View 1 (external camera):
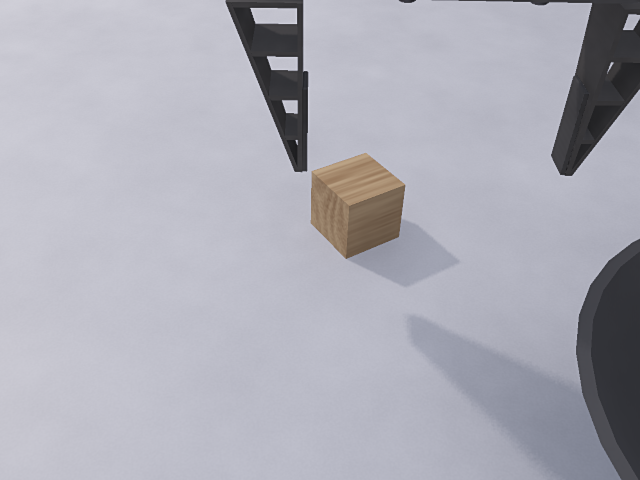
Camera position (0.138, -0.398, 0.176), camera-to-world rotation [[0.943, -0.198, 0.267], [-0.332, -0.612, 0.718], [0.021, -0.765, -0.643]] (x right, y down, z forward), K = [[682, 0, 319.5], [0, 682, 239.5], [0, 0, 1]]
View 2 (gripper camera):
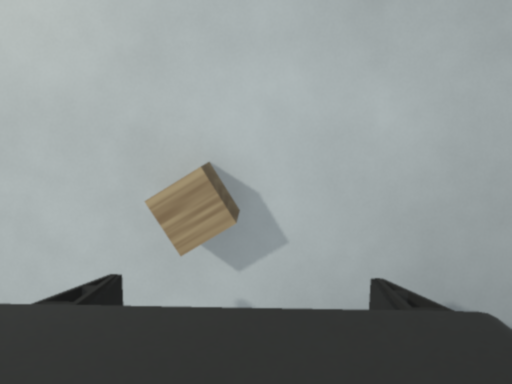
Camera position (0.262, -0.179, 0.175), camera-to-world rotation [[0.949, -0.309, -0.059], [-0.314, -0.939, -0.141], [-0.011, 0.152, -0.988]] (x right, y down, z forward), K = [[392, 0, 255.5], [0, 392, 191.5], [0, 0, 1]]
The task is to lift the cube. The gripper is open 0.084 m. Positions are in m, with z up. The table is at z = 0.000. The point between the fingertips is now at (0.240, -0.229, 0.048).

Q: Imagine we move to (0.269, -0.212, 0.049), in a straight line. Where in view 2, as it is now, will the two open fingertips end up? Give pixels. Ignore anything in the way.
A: (184, 219) and (440, 223)

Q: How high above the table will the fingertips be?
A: 0.049 m

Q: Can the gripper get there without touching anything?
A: Yes.

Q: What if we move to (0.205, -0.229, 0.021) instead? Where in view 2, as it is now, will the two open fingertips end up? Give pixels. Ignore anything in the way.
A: (66, 289) and (269, 293)

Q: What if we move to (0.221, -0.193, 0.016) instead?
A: (75, 194) and (279, 197)

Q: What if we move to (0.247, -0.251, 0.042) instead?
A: (168, 332) and (400, 336)

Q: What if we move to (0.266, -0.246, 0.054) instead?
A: (209, 321) and (465, 325)
